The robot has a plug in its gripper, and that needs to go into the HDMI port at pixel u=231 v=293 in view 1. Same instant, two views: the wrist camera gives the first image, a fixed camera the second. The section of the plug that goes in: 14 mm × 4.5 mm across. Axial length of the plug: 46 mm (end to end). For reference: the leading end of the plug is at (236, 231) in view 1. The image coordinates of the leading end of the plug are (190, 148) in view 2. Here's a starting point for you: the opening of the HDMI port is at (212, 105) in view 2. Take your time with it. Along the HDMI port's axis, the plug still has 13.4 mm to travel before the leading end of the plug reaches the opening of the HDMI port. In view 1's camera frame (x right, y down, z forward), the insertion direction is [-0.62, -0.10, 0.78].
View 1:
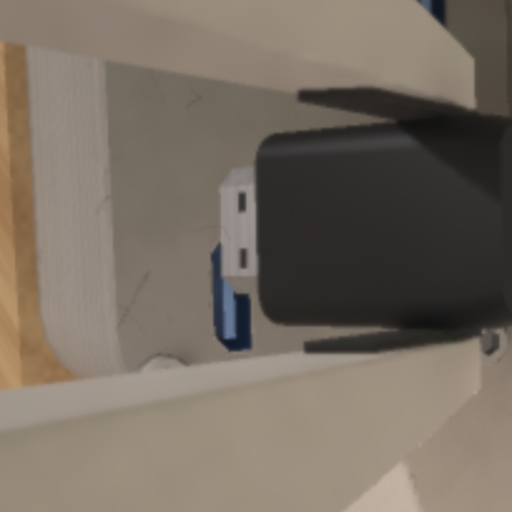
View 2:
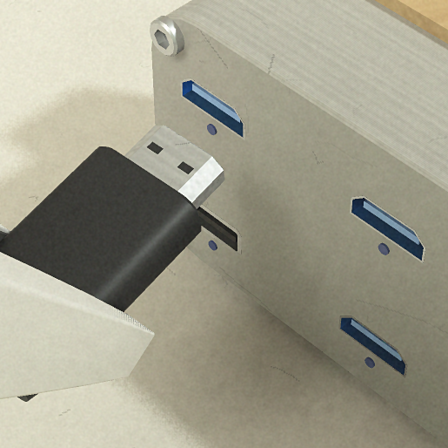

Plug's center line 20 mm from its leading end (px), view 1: (352, 227)
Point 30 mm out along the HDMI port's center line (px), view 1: (352, 321)
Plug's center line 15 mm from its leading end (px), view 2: (125, 213)
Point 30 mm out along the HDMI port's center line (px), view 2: (72, 196)
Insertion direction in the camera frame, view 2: [0.68, -0.52, 0.52]
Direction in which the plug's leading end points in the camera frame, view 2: [0.61, -0.68, 0.40]
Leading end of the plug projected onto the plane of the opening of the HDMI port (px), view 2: (251, 107)
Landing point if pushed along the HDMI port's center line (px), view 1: (187, 223)
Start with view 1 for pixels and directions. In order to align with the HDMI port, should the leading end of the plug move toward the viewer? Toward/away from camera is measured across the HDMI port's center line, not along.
No
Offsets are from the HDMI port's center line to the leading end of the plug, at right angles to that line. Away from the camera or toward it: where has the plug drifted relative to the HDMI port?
Toward it
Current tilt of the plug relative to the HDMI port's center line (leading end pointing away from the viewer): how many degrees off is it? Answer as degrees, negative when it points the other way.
-9.5
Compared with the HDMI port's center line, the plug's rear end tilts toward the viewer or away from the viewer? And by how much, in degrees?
Away, 9.5°
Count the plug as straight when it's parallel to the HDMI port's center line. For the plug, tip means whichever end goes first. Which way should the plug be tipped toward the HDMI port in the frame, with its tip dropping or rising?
rising
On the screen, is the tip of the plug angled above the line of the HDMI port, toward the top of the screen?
No
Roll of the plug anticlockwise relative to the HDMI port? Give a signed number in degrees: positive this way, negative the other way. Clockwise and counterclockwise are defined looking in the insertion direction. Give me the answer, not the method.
-3.8
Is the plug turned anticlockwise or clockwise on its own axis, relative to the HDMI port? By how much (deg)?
Clockwise, 3.8°
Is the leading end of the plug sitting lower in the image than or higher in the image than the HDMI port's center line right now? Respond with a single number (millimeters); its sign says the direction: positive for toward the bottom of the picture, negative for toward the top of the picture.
-7.1
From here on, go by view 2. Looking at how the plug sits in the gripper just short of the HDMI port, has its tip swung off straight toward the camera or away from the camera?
Its tip has swung 5.8° toward the camera.
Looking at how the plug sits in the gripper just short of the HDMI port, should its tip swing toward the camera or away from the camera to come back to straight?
Its tip should swing 5.8° away from the camera.
